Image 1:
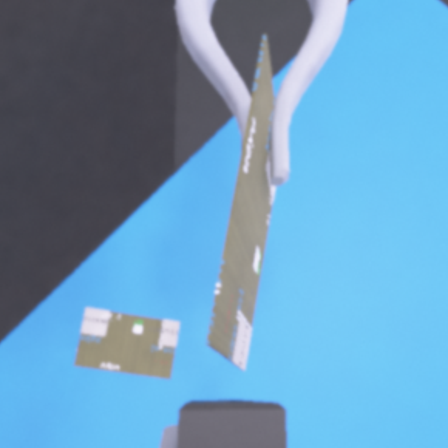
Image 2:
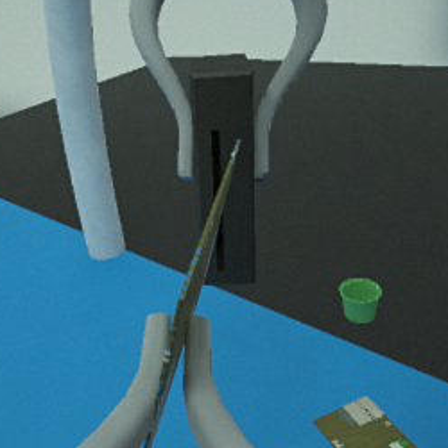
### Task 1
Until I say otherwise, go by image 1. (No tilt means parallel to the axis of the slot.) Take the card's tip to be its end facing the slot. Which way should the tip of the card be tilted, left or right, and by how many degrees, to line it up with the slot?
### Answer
Right, 10 degrees
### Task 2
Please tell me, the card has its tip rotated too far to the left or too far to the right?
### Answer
Too far to the left.
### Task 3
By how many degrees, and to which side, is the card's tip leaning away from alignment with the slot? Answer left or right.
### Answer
10 degrees, left
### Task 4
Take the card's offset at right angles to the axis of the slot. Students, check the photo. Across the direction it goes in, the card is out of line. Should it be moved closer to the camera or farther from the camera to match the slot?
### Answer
Farther
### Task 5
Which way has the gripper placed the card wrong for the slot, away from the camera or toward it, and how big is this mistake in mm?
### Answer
Toward the camera, 2 mm.
